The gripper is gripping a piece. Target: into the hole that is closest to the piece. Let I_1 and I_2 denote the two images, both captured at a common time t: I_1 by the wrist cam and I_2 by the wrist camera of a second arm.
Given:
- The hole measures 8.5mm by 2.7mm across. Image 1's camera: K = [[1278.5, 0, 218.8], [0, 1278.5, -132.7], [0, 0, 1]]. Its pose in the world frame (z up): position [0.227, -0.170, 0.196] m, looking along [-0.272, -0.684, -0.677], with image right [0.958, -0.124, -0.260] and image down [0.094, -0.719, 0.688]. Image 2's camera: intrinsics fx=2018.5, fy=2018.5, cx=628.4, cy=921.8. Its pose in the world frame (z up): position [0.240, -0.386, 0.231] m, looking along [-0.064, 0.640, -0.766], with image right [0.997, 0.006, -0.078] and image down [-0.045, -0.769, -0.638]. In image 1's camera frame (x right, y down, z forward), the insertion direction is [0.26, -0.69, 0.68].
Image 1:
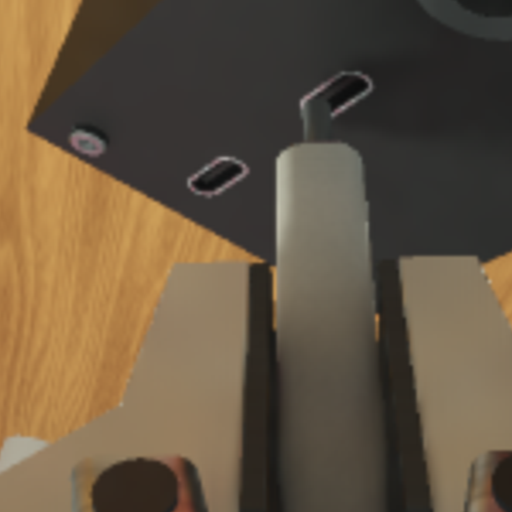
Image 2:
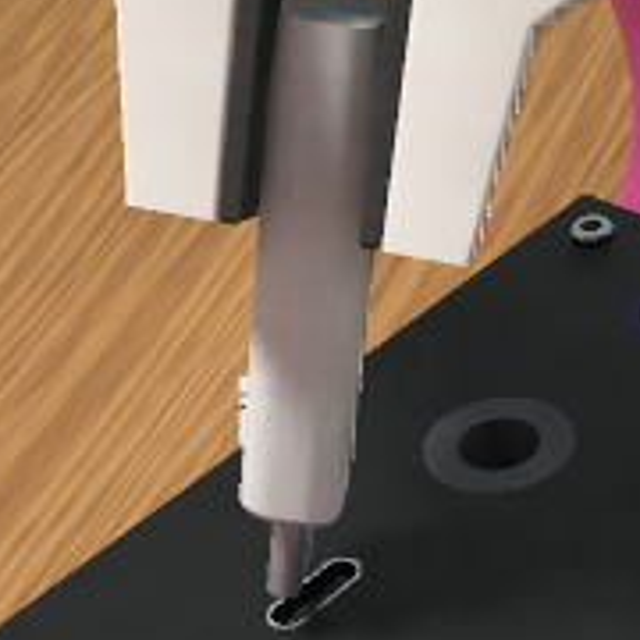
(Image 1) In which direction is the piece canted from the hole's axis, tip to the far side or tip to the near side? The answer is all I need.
Far side
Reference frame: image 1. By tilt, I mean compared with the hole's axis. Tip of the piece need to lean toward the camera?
Yes
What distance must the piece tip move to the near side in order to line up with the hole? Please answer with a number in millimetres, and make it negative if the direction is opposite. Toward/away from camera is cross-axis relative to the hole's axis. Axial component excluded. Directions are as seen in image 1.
1.5
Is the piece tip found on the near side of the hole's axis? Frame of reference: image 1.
No
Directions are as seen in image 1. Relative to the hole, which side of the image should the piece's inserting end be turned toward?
Right
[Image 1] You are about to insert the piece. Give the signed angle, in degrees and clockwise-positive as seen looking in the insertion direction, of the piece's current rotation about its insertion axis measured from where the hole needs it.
-37°
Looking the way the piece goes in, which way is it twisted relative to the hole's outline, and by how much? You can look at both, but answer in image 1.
Counterclockwise, 37°
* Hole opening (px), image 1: x=336, y=94
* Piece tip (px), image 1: x=317, y=130
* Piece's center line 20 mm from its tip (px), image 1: x=326, y=312
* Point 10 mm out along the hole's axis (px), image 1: x=313, y=188
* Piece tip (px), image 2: x=289, y=573
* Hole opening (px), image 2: x=314, y=592
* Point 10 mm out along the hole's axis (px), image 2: x=287, y=489
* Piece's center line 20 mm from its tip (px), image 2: x=310, y=323
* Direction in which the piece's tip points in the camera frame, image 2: [-0.18, 0.77, 0.61]
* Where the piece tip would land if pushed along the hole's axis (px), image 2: x=298, y=605
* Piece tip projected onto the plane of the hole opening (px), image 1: x=324, y=101
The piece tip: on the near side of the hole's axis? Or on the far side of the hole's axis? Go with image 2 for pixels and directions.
Near side
